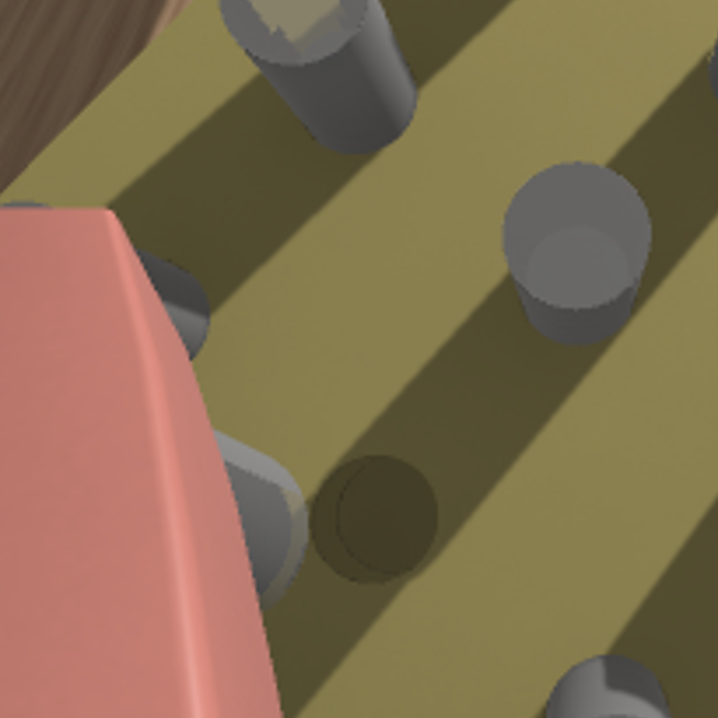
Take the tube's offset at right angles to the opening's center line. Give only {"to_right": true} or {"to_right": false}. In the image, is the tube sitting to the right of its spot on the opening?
{"to_right": false}
